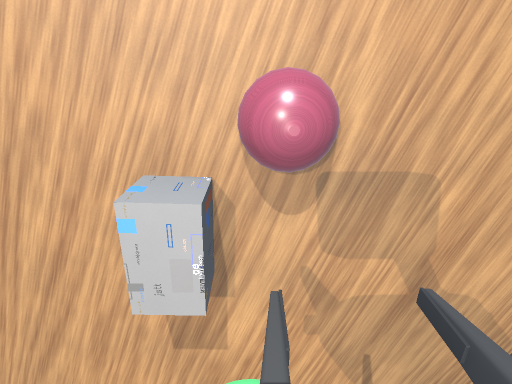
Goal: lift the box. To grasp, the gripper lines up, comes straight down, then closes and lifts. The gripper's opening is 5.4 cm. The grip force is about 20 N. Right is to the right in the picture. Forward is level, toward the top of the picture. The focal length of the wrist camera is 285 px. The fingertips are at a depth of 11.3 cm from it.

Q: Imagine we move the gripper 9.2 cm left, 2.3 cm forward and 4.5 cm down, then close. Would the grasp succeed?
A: No

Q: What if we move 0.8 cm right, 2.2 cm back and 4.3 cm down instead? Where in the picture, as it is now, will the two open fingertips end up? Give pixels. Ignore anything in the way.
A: [286, 272] and [381, 271]

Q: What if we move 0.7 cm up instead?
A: [283, 310] and [427, 308]

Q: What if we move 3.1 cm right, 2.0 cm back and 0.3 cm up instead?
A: [354, 338] and [484, 336]

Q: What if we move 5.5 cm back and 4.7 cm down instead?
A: [271, 312] and [357, 311]

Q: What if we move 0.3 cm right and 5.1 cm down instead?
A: [277, 231] and [373, 230]

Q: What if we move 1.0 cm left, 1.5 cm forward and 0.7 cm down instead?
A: [255, 254] and [390, 252]
